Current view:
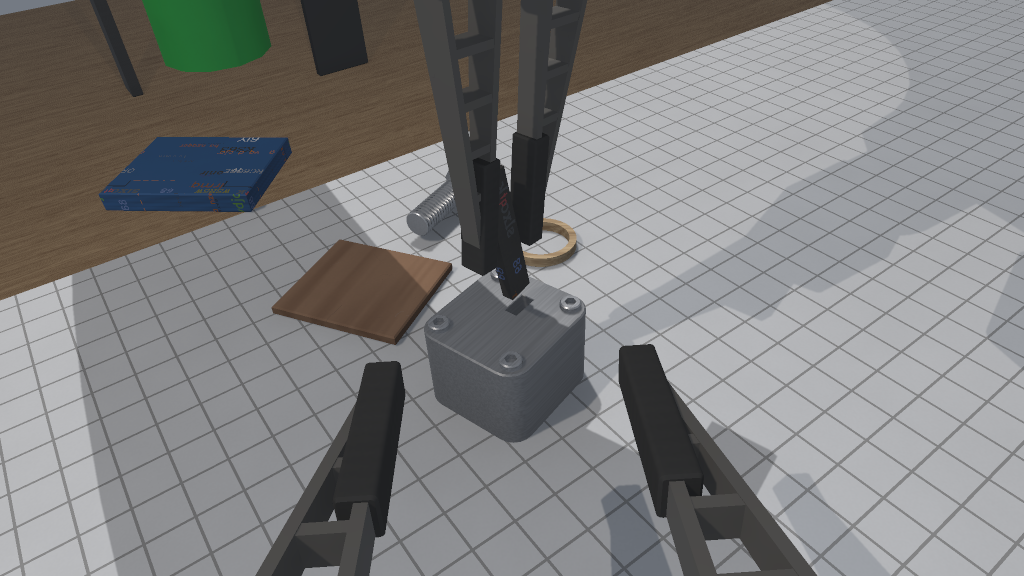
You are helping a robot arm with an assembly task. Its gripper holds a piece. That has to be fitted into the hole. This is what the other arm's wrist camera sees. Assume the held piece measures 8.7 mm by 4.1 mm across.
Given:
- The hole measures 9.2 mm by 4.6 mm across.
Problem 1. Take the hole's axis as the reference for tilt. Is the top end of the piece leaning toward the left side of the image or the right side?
Left side
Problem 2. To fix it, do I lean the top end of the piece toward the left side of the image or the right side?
Right side
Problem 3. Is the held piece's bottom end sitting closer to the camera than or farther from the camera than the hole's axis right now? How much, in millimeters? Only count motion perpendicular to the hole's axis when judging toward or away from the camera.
Farther, 0.4 mm
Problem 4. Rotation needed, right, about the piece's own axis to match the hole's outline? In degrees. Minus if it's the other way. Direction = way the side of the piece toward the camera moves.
1
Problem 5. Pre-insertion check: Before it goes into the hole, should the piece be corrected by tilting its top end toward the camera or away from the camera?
Its top end should be tilted 5° away from the camera.
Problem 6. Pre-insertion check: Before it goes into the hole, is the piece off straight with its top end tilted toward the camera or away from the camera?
Its top end is tilted 5° toward the camera.
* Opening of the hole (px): (519, 304)
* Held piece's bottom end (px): (516, 289)
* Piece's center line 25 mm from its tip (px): (501, 229)
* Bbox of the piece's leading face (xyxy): [502, 278, 529, 300]
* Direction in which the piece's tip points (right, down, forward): [0.17, 0.70, 0.69]
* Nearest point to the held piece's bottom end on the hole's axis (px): (518, 290)
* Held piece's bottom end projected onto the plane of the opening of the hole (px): (517, 304)
